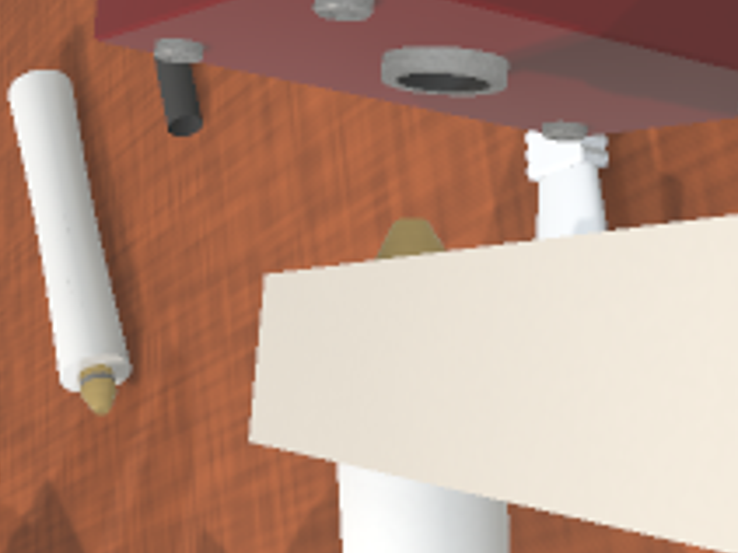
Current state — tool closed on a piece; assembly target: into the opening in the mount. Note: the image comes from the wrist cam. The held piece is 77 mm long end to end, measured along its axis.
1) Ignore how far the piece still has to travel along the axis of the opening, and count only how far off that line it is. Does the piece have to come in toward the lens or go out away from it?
out
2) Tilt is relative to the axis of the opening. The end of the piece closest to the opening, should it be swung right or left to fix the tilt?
It should be swung right.
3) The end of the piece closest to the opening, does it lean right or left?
It leans left.
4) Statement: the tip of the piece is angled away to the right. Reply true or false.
false
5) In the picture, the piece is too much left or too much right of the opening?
Too much left
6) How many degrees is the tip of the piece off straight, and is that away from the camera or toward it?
10°, away from the camera
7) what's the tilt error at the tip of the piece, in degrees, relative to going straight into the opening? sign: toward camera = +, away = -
-10°
